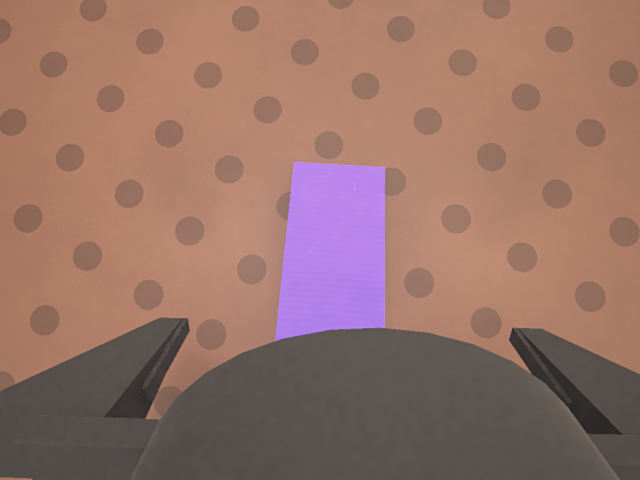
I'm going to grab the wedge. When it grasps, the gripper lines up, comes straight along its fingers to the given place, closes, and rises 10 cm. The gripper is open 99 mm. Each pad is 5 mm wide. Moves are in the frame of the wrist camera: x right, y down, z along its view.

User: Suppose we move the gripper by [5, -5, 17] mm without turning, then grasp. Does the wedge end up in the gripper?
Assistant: Yes

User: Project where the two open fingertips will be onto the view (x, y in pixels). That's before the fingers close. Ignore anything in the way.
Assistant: [219, 298] and [498, 306]

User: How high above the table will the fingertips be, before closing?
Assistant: 9 mm

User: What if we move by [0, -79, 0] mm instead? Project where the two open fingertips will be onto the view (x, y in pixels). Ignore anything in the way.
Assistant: [189, 71] and [510, 77]

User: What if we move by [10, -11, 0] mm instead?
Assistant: [221, 287] and [542, 296]

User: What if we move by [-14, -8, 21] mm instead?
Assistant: [172, 288] and [441, 296]
